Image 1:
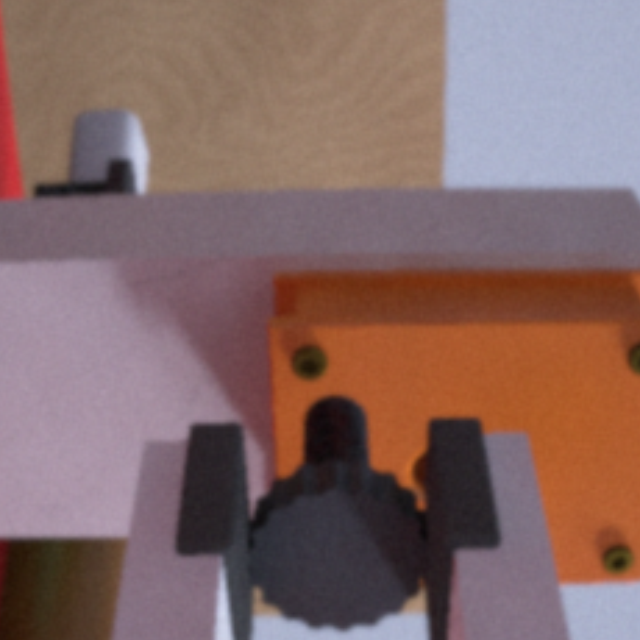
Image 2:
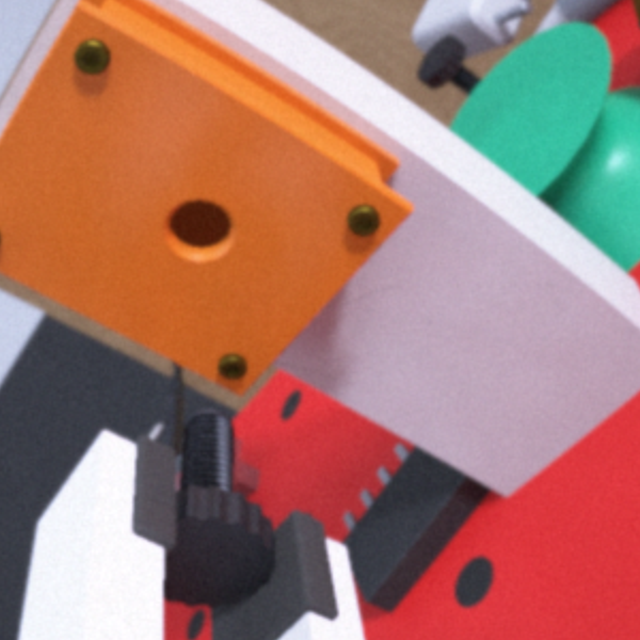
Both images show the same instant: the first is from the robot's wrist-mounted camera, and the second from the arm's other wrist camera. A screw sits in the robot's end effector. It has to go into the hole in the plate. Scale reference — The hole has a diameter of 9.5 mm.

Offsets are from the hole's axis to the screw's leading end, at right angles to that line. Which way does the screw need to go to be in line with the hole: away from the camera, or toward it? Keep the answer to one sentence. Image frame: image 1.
It needs to go away from the camera.

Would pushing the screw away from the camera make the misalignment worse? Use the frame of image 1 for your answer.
No

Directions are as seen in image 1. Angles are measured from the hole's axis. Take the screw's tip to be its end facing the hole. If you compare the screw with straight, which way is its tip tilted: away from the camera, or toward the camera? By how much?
Toward the camera, 2 degrees

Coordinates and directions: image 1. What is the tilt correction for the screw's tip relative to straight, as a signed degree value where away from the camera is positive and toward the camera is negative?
+2°

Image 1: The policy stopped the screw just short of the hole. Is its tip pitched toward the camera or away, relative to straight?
Its tip is pitched toward the camera.

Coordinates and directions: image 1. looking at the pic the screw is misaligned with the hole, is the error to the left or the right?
to the left

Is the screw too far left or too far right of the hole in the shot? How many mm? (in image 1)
Left, 13.8 mm

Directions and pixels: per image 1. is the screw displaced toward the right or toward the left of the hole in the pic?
toward the left
